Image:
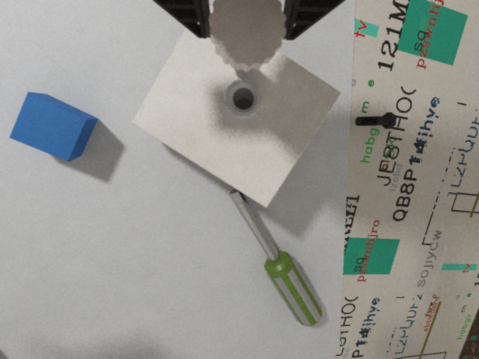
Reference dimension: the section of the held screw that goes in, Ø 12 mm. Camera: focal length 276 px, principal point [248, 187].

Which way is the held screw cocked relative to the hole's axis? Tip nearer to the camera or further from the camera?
Further
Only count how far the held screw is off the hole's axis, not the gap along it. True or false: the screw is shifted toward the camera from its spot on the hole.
False
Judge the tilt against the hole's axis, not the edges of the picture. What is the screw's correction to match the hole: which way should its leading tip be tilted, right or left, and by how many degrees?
Right, 5 degrees
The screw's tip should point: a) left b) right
b
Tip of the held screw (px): [238, 59]
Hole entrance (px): [243, 97]
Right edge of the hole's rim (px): [254, 96]
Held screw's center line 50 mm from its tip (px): [246, 29]
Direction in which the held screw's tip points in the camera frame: [-0.10, -0.22, 0.97]
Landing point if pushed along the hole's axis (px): [238, 60]
